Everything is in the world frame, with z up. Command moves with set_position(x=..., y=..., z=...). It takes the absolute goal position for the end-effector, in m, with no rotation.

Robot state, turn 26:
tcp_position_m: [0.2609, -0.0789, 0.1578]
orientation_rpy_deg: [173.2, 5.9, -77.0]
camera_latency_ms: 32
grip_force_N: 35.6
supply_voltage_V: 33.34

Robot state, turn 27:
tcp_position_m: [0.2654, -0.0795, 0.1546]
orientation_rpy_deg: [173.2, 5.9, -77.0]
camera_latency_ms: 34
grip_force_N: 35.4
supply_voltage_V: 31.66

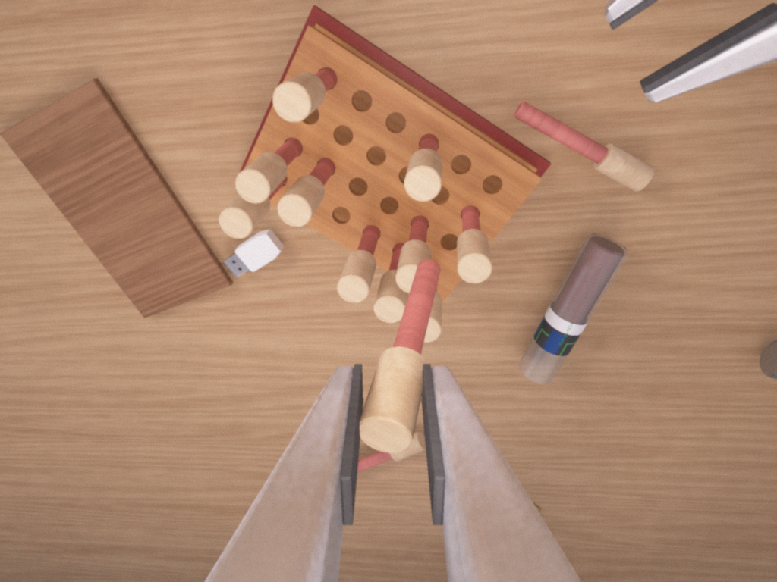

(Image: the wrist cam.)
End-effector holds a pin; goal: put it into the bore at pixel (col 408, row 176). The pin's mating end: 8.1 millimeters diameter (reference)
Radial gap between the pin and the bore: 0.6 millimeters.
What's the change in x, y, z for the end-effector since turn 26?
[0.0045, -0.0006, -0.0032]

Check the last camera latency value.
34 ms

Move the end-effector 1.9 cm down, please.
set_position(x=0.2654, y=-0.0795, z=0.1356)
